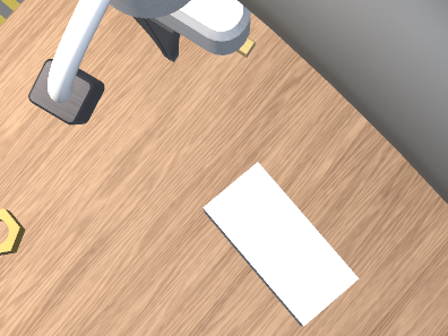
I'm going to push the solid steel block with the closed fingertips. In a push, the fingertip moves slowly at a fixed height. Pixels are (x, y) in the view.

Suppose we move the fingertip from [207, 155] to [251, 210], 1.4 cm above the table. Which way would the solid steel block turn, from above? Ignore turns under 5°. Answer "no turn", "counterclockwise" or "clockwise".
no turn
